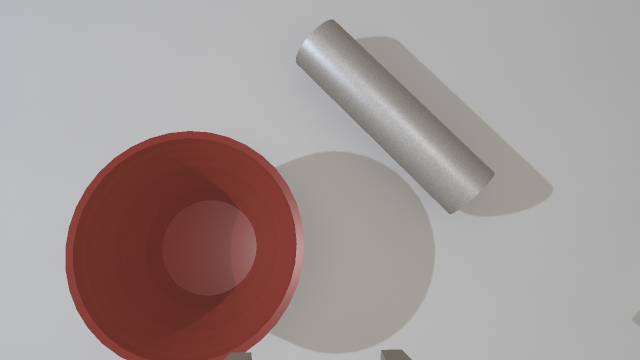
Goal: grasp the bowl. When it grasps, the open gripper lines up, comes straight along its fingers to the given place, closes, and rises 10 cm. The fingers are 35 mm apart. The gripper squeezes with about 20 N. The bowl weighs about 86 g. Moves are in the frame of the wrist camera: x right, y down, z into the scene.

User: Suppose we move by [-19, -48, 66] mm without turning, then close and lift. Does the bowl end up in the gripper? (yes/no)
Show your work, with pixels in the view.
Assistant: Open fingertips: [233, 181] and [314, 180]
Their height above the table: 65 mm
Way in: clear.
Between the pads: nothing. They close 18 mm short of it.
Answer: no
